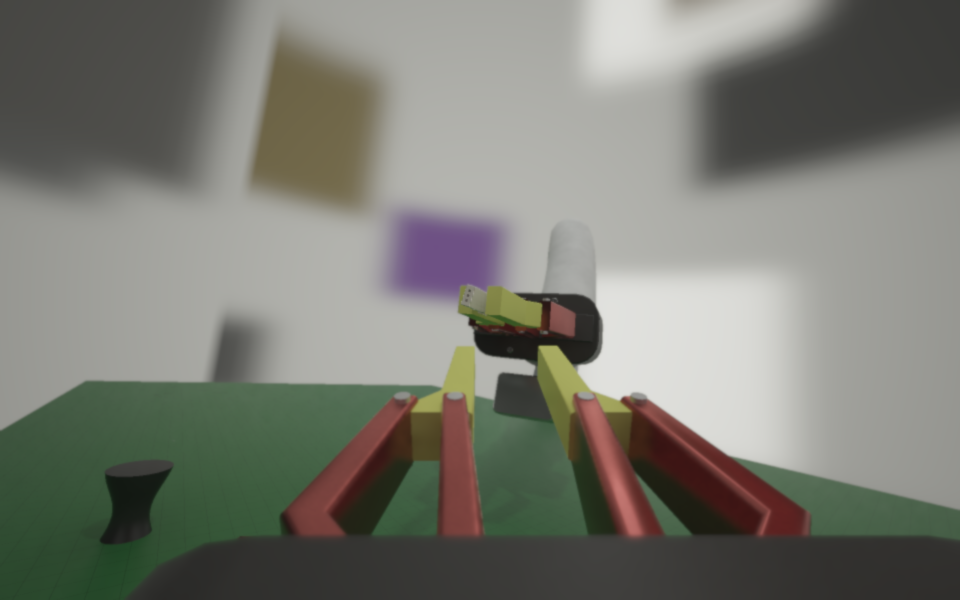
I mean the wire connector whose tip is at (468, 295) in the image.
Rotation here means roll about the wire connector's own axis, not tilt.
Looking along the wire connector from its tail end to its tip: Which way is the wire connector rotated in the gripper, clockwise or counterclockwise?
counterclockwise
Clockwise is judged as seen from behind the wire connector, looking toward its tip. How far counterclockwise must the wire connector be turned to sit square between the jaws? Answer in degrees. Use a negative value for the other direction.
-14
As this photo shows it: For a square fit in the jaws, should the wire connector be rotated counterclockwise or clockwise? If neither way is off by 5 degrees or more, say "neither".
counterclockwise
